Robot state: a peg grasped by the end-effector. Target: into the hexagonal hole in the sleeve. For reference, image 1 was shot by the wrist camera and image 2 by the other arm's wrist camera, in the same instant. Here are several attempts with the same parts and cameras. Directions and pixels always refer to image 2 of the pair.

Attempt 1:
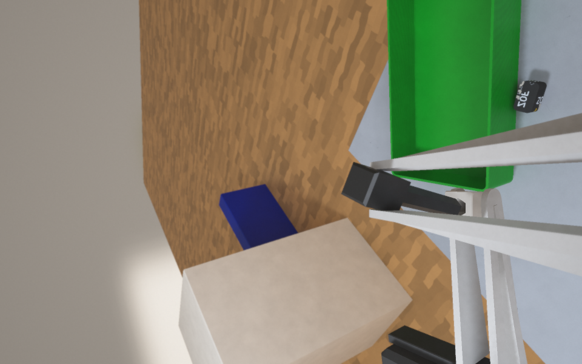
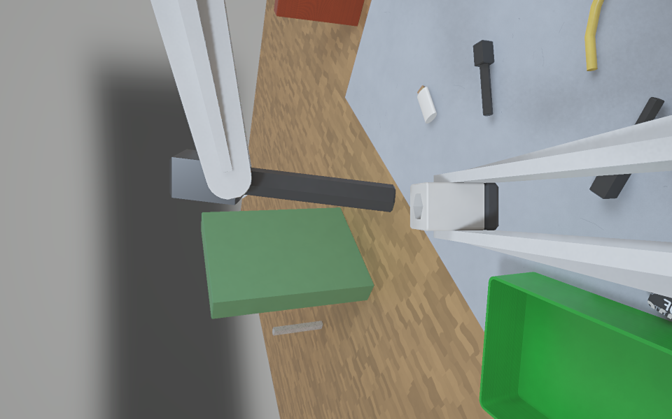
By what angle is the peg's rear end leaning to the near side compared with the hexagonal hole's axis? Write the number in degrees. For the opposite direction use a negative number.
-8
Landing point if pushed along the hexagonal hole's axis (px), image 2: [417, 198]
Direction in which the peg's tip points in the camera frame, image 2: [0.99, 0.12, 0.00]

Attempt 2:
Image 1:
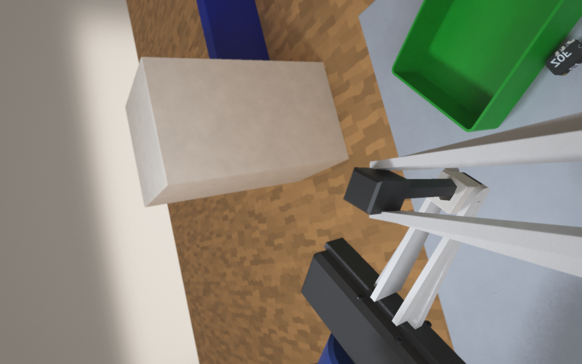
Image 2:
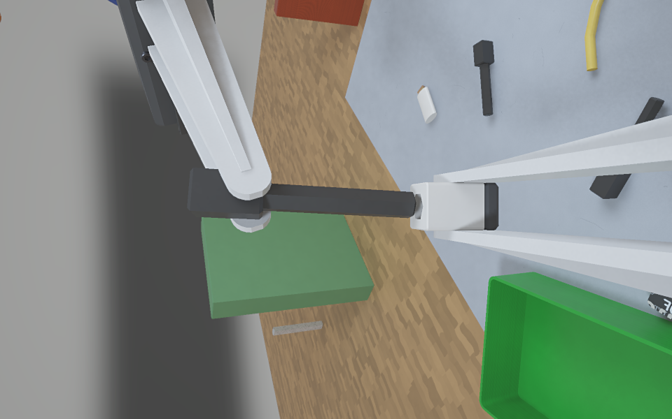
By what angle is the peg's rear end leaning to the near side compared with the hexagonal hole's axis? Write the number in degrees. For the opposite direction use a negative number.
0
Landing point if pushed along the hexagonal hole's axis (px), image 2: [415, 205]
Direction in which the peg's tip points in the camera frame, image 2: [0.99, 0.05, 0.15]

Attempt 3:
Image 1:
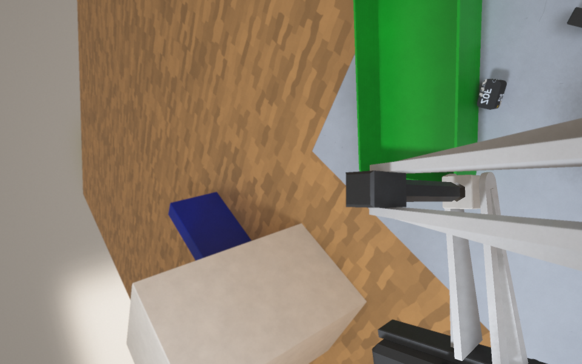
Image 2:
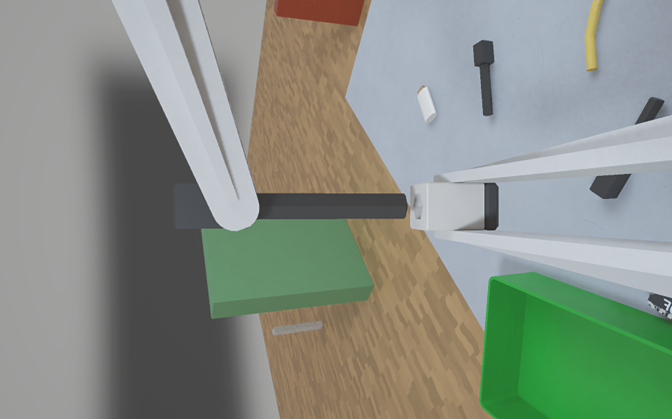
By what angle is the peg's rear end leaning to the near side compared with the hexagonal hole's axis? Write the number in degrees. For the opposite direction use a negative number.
0
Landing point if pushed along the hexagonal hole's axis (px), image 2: [417, 206]
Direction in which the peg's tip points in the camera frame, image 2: [0.99, 0.00, 0.14]

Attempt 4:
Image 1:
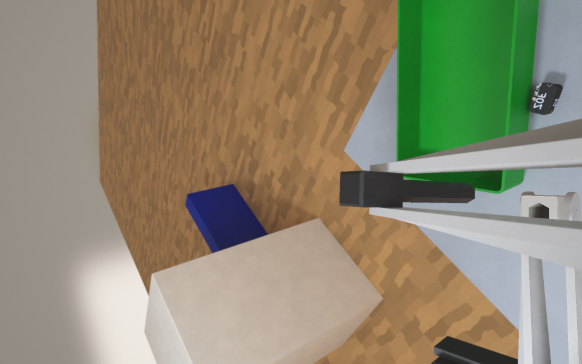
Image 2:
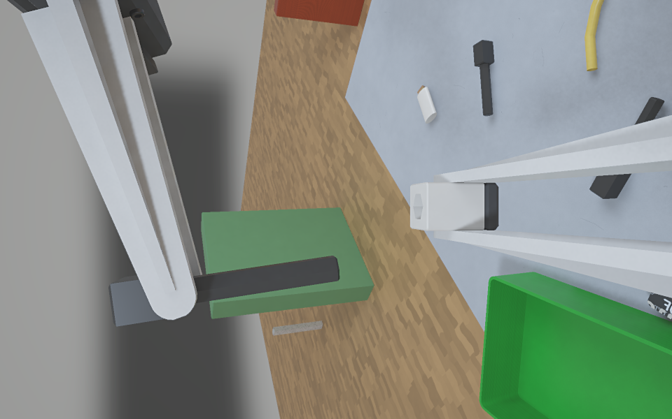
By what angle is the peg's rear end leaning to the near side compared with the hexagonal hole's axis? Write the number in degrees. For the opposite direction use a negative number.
-1
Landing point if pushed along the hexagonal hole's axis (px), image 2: [409, 266]
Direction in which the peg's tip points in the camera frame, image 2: [0.98, -0.13, 0.13]
